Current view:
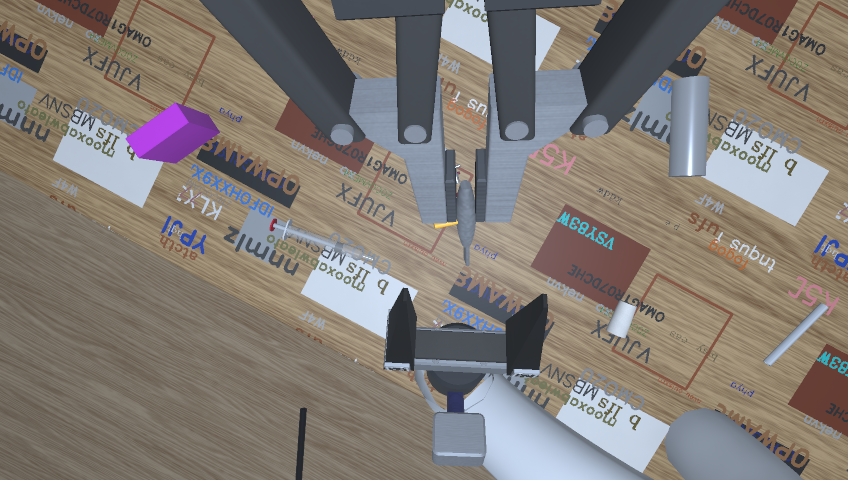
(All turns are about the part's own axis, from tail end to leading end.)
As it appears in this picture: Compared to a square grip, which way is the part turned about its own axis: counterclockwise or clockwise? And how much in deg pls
14.2 degrees counterclockwise
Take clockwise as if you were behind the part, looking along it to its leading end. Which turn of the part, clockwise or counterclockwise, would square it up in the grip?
Clockwise
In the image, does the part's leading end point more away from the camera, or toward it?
Away
